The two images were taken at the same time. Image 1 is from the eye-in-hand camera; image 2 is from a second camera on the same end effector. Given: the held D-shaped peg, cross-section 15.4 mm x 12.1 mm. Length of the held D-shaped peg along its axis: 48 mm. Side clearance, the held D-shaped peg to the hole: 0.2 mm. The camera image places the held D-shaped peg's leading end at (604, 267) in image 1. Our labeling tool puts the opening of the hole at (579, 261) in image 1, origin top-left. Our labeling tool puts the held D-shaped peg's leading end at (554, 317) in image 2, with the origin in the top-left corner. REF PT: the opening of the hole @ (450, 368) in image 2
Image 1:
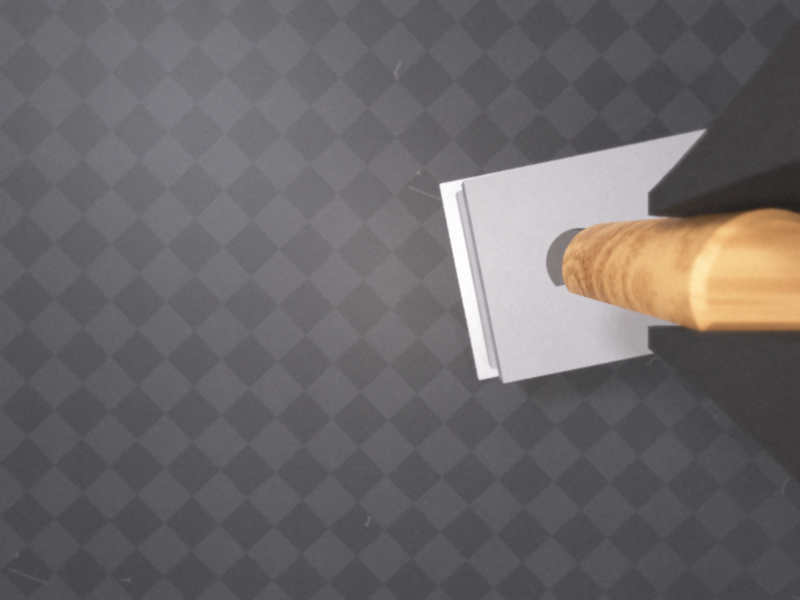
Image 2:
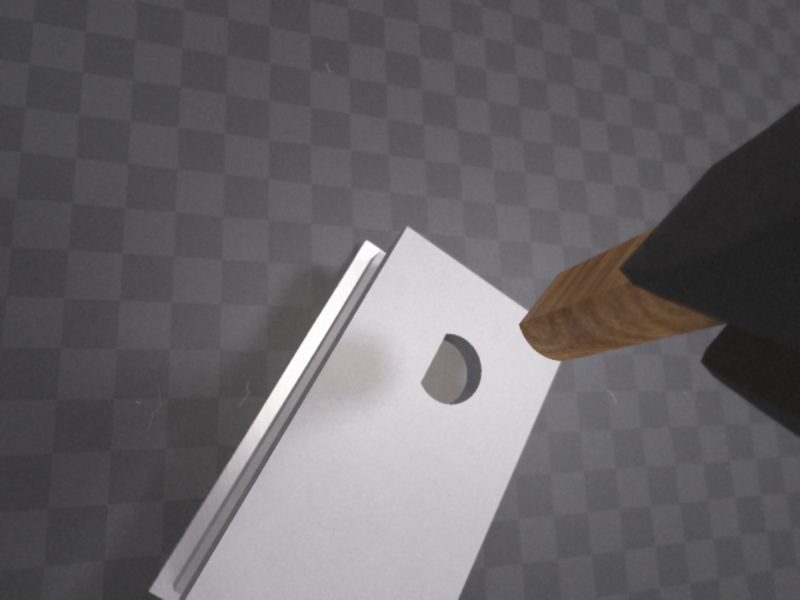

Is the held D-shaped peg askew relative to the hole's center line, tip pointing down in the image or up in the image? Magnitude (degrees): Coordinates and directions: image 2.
Down, 1°

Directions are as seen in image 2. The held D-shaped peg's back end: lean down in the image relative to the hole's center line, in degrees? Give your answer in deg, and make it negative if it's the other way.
-1

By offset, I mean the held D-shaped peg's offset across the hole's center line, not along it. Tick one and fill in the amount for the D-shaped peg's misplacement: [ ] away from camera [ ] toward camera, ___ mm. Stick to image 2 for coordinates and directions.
Away from camera, 4 mm

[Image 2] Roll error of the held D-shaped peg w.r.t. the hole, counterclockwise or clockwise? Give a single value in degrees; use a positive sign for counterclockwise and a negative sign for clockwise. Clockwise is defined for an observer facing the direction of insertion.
-12

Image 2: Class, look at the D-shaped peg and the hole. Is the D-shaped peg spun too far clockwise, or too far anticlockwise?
clockwise

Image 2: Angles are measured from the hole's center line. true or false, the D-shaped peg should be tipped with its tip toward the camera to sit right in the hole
true
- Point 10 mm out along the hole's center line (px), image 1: (592, 261)
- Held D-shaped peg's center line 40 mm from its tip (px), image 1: (729, 282)
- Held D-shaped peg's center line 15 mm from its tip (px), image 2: (608, 297)
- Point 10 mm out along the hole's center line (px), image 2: (470, 363)
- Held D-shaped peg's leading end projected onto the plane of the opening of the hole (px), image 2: (460, 346)
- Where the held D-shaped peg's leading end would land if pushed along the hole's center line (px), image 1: (555, 267)

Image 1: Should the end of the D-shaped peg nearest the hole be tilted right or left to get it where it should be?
right

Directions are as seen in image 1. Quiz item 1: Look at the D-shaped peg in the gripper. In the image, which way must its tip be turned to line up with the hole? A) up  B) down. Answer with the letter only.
B
